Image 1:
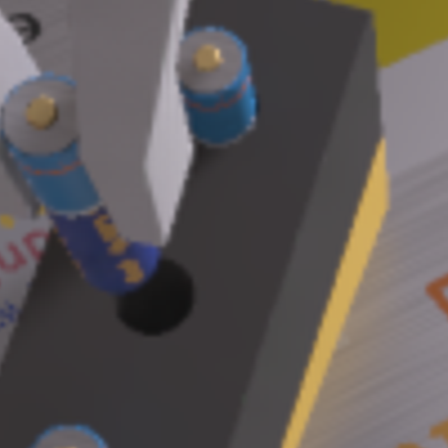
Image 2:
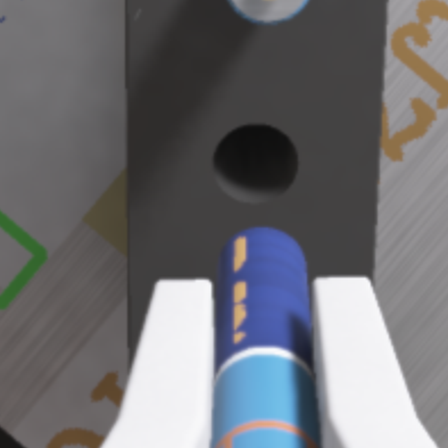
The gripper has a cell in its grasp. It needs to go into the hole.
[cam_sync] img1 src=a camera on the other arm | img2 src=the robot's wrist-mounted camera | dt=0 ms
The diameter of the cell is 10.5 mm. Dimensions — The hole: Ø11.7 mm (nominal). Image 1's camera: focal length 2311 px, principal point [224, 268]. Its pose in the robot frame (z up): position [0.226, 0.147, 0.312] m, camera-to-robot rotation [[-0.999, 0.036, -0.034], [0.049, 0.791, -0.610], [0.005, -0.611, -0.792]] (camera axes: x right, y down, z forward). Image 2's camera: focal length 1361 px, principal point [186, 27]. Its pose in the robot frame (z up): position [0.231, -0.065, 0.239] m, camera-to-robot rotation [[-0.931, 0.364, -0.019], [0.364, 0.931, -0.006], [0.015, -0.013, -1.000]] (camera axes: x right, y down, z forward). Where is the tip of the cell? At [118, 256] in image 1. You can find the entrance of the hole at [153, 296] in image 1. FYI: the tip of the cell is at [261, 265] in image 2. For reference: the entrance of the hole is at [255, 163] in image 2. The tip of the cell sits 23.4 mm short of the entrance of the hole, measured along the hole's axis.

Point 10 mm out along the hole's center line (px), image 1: [144, 270]
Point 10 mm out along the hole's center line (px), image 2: [260, 194]
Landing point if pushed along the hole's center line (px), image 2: [250, 185]
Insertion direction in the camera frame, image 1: [0.09, 0.35, 0.93]
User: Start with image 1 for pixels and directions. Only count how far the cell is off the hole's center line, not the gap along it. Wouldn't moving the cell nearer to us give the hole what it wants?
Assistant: No
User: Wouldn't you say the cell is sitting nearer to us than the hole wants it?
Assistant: Yes
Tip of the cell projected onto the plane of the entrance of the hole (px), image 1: [141, 316]
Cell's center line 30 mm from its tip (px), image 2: [265, 410]
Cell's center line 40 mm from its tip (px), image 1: [51, 130]
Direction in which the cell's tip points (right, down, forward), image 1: [0.15, 0.35, 0.92]
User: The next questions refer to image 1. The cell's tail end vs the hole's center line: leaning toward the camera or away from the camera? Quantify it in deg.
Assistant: Away, 1°
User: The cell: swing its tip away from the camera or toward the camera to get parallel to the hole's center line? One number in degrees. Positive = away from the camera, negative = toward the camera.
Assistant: 1
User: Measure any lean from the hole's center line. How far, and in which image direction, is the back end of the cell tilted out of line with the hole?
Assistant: 3° to the left
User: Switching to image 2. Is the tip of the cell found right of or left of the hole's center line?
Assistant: Left
